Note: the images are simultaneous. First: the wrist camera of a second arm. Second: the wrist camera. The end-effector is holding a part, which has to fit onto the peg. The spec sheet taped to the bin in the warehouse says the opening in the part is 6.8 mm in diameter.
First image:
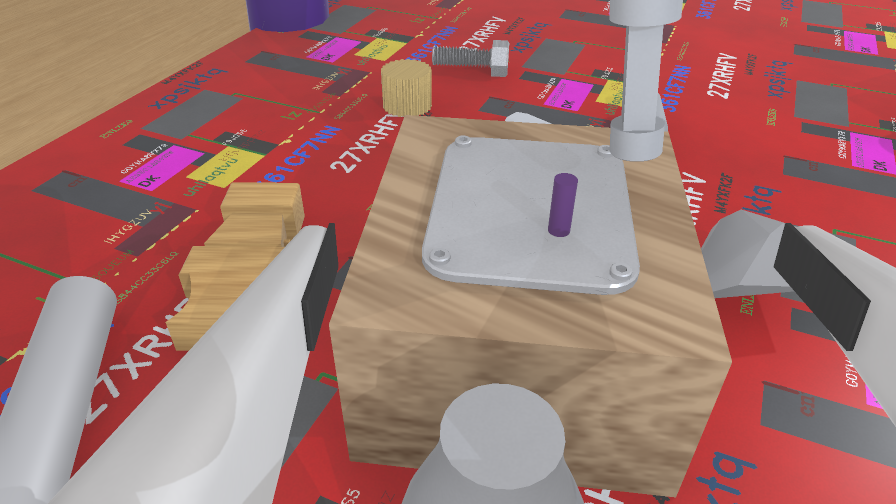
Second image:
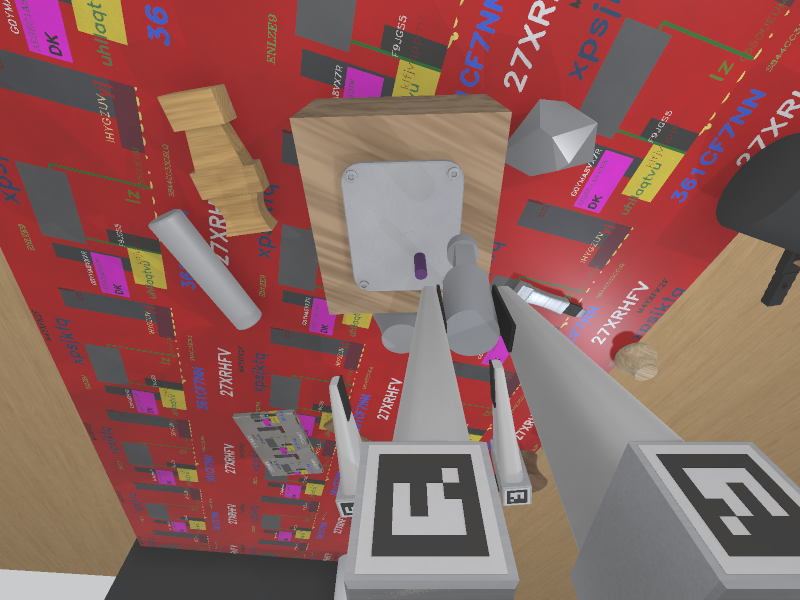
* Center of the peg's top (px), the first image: [566, 179]
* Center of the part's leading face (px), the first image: [635, 151]
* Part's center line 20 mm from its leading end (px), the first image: [640, 80]
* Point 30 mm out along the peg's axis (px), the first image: [581, 71]
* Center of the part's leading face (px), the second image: [462, 247]
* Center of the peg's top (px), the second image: [421, 274]
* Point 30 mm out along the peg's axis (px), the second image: [424, 312]
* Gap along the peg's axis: 1.1 mm
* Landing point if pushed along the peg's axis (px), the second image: [461, 246]
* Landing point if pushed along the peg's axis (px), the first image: [634, 154]
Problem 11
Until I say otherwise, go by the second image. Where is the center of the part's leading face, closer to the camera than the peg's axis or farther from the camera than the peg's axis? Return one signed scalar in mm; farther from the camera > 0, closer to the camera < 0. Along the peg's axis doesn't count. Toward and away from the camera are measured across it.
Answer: -11.3
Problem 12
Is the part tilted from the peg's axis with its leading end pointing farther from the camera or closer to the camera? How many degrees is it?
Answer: 7 degrees farther
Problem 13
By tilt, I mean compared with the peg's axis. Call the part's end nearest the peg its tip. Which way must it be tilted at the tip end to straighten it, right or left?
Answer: left
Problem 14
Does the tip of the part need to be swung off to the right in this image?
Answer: No.
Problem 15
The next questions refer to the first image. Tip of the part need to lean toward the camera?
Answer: No
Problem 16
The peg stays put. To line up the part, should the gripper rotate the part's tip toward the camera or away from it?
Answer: Rotate the tip 5° away from the camera.
